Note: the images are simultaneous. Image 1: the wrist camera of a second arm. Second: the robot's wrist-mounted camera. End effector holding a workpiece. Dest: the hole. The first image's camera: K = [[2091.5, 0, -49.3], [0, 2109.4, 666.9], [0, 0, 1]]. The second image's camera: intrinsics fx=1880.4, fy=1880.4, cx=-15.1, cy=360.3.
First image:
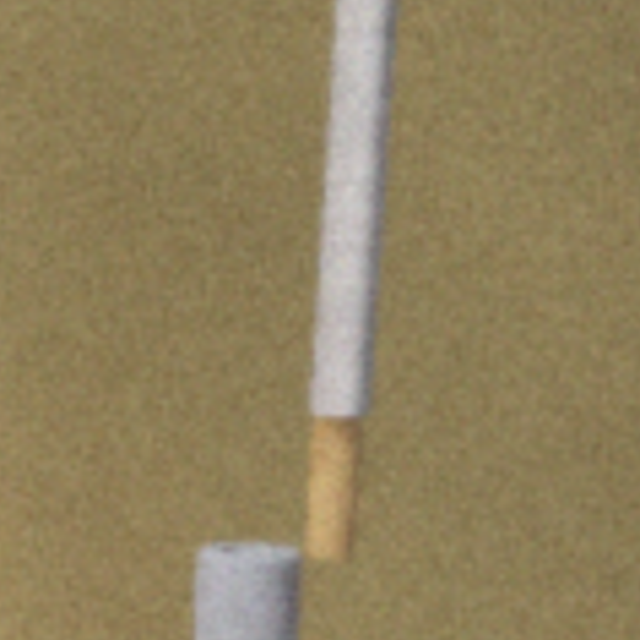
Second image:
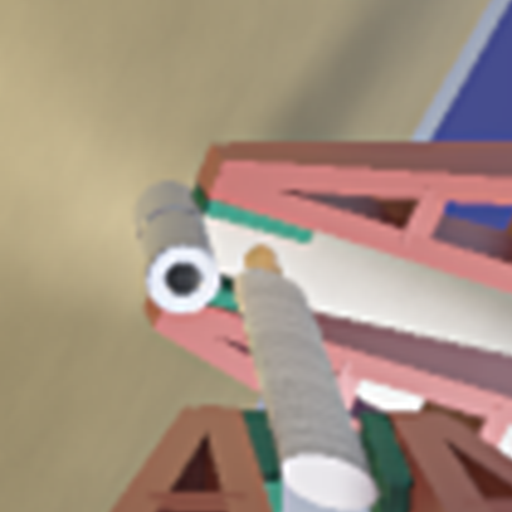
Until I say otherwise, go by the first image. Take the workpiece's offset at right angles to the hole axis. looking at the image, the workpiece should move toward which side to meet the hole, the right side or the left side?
the left side
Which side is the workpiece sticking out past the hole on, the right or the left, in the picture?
right
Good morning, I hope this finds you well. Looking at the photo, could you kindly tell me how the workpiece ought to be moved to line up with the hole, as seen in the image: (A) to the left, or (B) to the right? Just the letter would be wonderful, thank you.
A
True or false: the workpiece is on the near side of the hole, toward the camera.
True
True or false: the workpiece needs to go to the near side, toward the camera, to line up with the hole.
False
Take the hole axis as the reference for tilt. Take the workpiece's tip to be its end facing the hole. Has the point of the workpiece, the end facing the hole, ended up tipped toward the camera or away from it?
Toward the camera
